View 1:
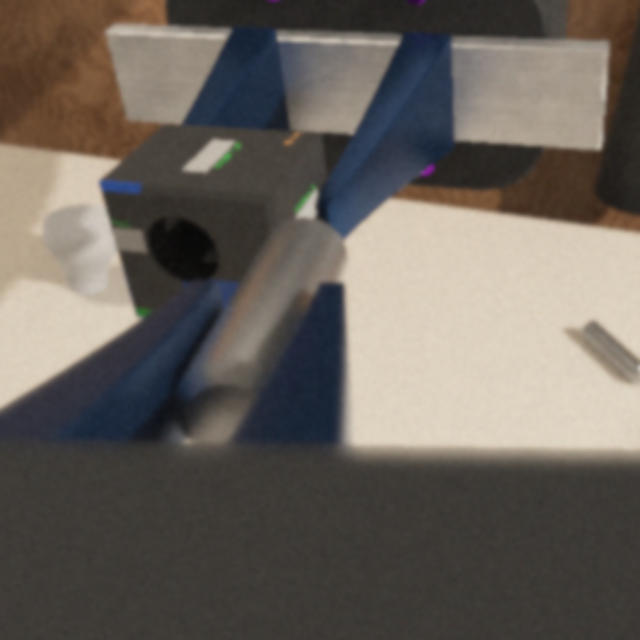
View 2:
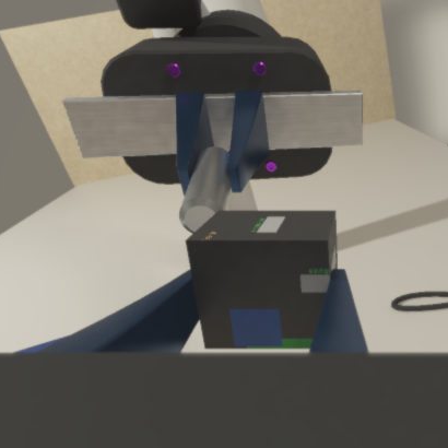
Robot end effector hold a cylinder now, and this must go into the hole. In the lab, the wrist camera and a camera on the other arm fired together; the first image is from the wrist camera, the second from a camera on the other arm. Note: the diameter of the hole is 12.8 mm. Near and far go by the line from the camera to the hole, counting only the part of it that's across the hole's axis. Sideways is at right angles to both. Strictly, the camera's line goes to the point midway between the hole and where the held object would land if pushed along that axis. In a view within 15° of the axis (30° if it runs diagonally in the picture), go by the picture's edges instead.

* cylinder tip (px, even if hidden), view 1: (308, 252)
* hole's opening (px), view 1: (182, 250)
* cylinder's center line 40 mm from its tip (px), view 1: (241, 396)
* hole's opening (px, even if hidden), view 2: (289, 249)
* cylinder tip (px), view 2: (201, 220)
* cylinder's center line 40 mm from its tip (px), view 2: (215, 166)
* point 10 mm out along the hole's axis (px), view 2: (295, 236)
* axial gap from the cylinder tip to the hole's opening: 6 mm
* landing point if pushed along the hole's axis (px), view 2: (193, 227)
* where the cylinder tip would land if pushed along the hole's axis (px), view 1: (322, 230)
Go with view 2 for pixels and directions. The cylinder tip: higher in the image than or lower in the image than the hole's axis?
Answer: higher
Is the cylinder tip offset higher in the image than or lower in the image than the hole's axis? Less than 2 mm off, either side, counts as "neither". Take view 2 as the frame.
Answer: higher
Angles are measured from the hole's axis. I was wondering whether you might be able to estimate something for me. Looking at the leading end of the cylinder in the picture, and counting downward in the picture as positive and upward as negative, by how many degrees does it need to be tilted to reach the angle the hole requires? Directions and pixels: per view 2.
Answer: -10°
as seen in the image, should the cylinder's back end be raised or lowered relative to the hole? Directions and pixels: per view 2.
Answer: it should be lowered.
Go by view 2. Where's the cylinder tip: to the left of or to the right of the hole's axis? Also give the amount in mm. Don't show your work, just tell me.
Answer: left, 25 mm
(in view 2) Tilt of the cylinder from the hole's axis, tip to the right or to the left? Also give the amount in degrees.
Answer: right, 11°
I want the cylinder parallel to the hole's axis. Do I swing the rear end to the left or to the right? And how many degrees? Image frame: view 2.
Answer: right, 11°
